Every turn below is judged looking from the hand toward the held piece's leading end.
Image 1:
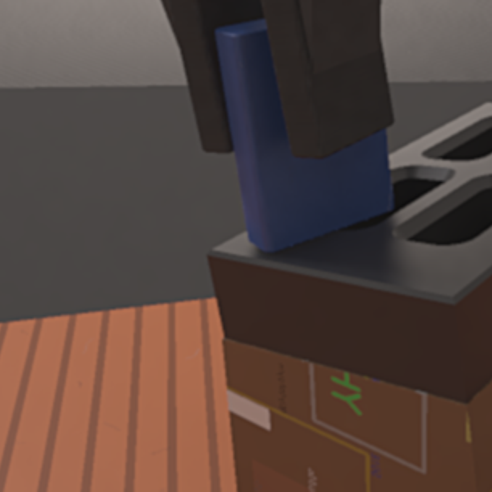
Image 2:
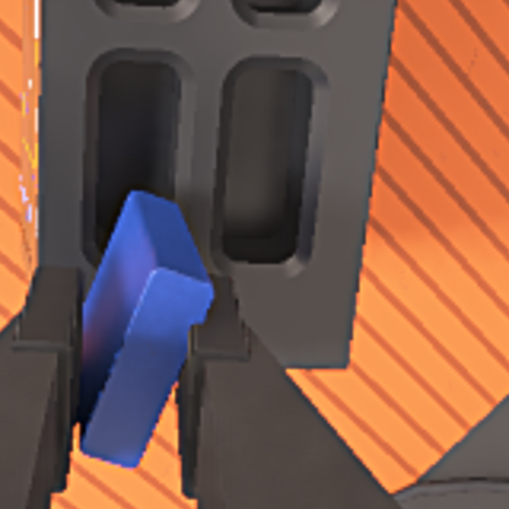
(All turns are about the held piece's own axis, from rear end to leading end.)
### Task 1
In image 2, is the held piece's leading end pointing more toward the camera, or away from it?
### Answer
Away
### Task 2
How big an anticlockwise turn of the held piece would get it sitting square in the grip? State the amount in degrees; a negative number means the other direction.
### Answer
19
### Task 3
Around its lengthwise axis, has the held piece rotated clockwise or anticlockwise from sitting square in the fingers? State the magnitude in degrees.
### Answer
Clockwise, 19°
